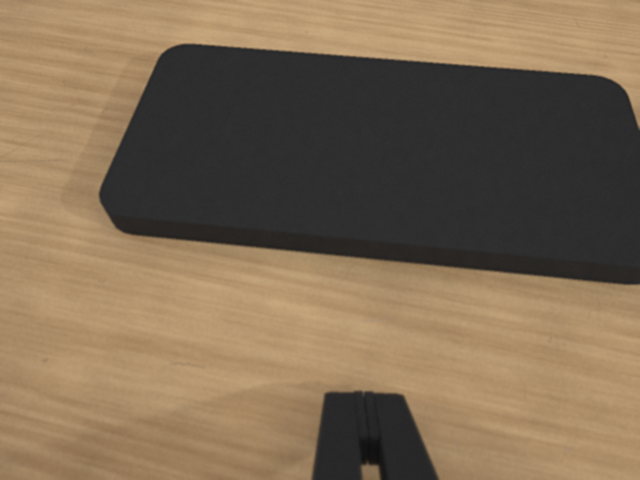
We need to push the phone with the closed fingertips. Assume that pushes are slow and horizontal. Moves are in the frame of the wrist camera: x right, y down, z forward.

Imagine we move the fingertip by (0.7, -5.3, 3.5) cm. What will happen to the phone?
It slides along with almost no turn.
